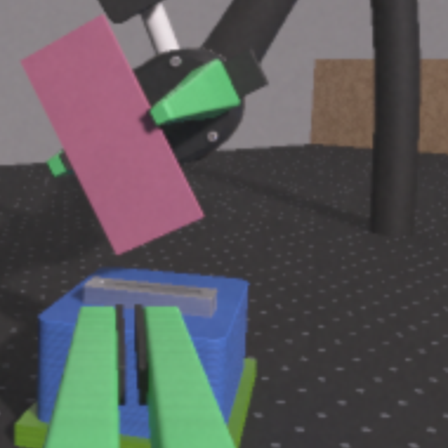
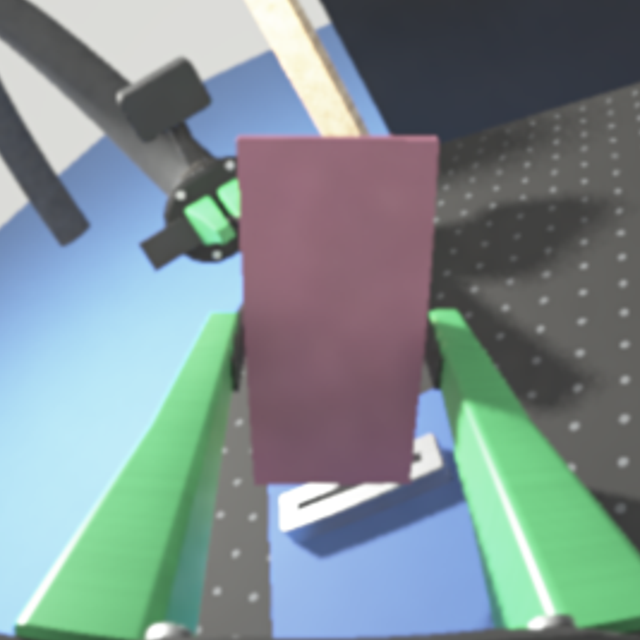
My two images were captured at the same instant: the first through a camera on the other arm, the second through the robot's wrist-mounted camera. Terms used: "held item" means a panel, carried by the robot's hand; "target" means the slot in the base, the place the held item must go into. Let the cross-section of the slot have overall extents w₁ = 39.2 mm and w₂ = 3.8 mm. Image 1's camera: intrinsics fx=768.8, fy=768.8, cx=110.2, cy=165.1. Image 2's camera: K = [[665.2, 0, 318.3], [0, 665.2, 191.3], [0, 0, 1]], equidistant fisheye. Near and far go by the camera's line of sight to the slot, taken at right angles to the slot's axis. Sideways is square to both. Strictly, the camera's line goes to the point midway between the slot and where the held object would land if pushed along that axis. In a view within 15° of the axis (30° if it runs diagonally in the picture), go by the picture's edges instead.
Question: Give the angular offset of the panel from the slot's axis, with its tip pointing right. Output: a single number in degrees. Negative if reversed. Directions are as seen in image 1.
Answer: 28
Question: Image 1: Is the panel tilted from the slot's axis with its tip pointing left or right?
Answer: right
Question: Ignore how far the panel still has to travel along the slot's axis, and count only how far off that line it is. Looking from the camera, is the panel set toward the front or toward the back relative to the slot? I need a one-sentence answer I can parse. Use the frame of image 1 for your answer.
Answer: It is set toward the back.
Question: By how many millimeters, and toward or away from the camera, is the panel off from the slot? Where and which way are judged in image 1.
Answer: 12.8 mm away from the camera.
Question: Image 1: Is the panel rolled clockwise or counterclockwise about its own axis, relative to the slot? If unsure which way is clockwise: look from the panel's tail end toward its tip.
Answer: clockwise
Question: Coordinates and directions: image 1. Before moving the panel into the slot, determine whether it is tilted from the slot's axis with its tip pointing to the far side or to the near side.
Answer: near side
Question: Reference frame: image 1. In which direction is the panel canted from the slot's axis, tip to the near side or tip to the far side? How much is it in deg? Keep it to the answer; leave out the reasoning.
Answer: 2 degrees to the near side
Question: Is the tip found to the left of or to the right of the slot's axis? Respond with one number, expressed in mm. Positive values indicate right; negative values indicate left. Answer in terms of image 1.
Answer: 2.9
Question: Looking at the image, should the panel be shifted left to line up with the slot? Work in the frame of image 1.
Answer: Yes
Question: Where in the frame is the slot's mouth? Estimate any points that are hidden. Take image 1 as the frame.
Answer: [150, 286]
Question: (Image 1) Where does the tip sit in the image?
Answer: [159, 236]
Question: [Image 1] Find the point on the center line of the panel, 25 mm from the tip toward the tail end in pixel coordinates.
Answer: [131, 179]
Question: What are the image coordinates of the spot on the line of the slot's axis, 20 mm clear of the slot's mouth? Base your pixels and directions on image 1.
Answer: [152, 235]
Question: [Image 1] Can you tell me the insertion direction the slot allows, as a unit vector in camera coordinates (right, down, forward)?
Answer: [-0.03, 0.99, 0.10]
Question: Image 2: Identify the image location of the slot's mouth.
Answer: [357, 483]
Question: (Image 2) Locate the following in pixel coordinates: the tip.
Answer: [332, 481]
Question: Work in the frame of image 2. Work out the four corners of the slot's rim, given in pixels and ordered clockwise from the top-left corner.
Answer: [295, 502], [420, 450], [422, 460], [296, 512]
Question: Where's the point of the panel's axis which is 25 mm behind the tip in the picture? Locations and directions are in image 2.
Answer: [333, 403]
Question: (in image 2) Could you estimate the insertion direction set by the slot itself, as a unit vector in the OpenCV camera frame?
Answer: [0.47, 0.81, 0.36]
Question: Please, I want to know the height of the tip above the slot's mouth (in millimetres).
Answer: 17.3
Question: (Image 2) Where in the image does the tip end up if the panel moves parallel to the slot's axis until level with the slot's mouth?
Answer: [362, 518]
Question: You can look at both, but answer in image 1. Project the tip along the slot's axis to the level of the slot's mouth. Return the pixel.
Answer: [158, 279]
